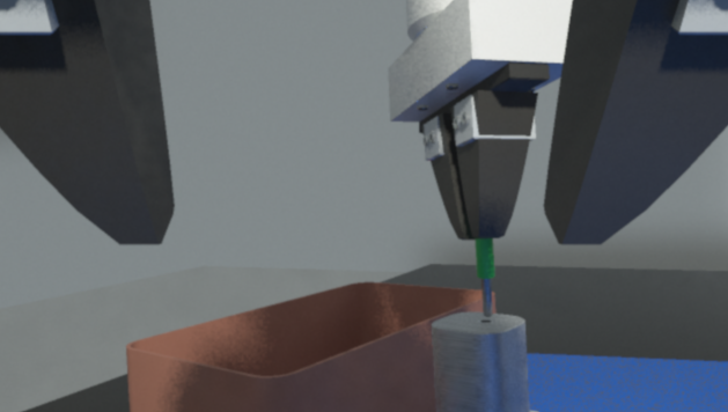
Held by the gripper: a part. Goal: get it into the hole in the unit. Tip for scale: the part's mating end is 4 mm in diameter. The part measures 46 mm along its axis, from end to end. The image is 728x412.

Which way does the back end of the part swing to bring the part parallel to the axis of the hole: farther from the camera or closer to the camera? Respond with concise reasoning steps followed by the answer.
If it were straight, the part would be seen about 77° from end-on
It's seen about 65° from end-on
Its back end leans 77 - 65 = 12° closer to the camera, so its tip points farther from the camera
So: farther

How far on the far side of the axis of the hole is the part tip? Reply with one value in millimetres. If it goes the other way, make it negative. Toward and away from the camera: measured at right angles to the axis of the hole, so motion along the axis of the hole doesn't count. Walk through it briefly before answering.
Tip at [488, 315], hole at [485, 321]
Gap along the axis ≈ 2.9 mm
Pushed straight in, it lands at [488, 322]
Its miss has a component of 1.1 px closer to the camera
Scale that way ≈ 0.55 px/mm
Offset = 1.1 / 0.55 = 2.0 mm
So: -2.0
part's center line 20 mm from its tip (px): [485, 271]
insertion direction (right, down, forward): [0.06, 1.00, 0.02]
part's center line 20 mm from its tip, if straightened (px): [485, 268]
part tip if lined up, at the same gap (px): [485, 314]
